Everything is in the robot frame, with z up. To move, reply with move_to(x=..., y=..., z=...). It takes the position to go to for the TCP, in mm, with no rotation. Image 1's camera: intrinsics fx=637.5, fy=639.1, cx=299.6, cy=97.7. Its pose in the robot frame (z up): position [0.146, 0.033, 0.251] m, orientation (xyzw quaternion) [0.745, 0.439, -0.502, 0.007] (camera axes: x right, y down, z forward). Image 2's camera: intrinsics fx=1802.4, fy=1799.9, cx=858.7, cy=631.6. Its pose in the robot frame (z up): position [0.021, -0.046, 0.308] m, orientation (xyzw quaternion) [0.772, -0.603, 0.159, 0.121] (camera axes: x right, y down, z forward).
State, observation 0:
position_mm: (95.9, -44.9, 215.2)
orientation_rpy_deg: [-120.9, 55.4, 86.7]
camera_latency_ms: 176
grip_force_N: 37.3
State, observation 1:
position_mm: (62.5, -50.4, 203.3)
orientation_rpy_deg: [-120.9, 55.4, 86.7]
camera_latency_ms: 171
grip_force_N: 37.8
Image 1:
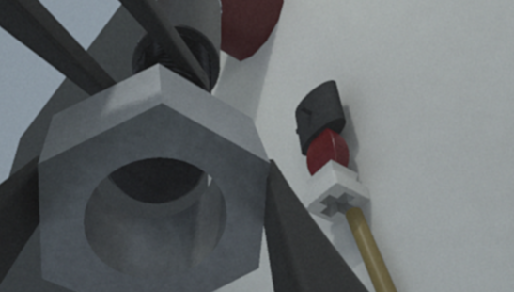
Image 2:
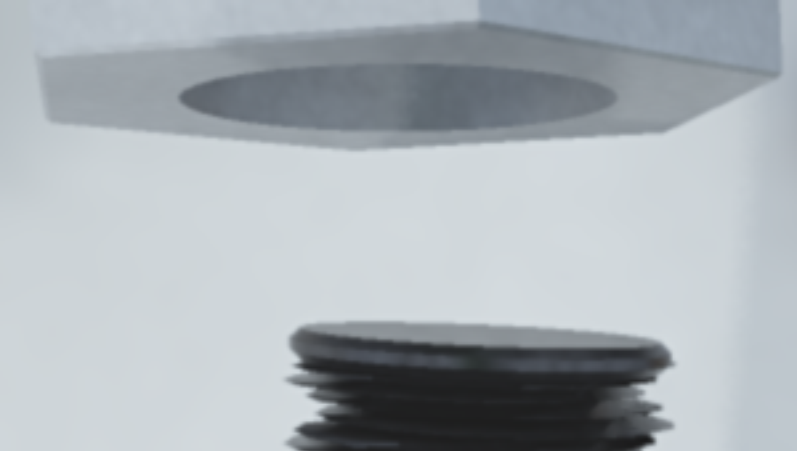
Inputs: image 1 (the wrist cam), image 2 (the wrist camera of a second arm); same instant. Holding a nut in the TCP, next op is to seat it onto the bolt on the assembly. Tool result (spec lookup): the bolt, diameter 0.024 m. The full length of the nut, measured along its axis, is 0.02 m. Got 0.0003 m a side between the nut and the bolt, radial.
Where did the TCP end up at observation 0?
(95.9, -44.9, 215.2)
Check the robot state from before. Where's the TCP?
(62.5, -50.4, 203.3)
